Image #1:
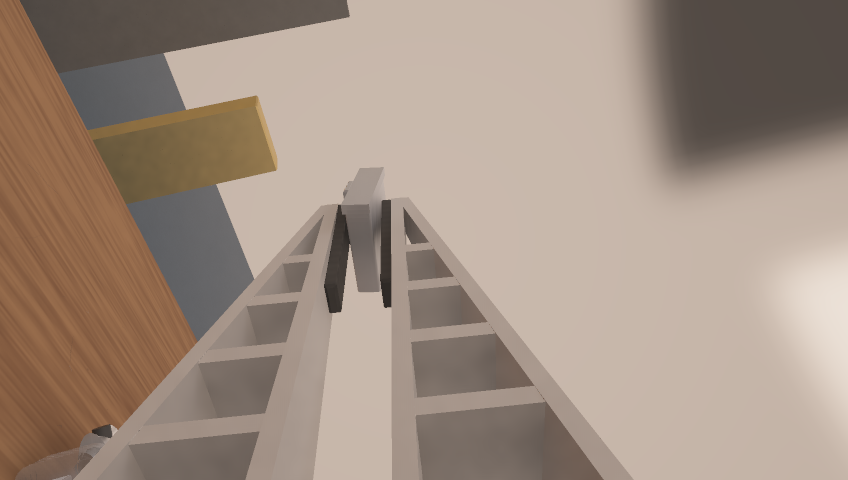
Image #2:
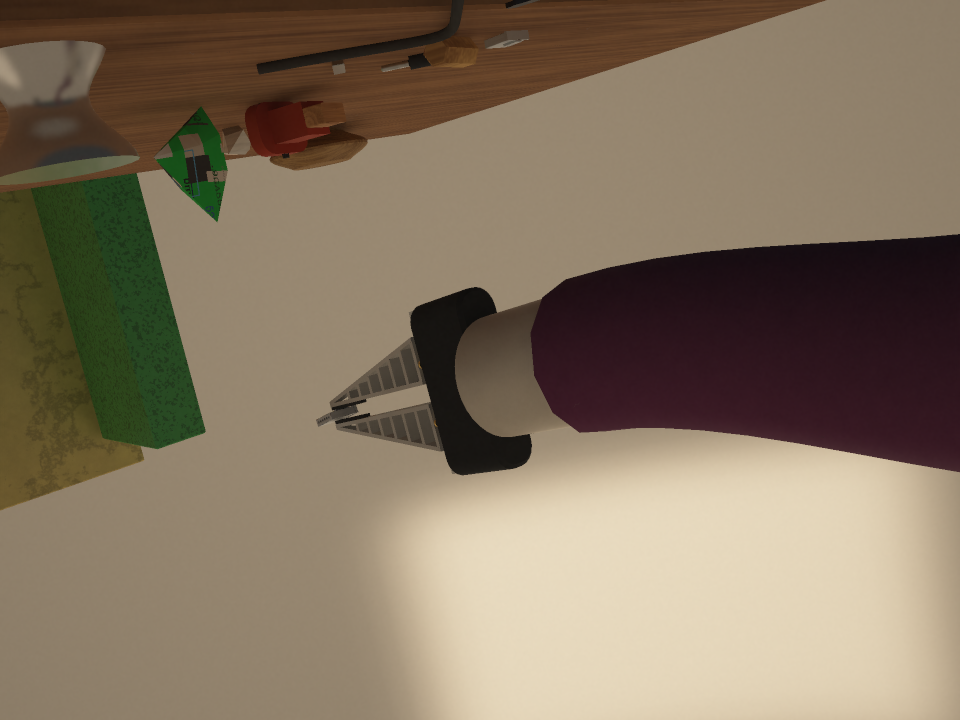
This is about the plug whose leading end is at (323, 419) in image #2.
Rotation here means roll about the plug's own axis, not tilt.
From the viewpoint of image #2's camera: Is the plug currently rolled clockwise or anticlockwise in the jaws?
Anticlockwise
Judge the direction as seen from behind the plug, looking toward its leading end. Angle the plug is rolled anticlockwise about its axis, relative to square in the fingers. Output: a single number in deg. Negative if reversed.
-8.2
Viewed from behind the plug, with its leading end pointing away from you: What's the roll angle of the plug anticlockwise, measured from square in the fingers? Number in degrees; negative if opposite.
-8.2
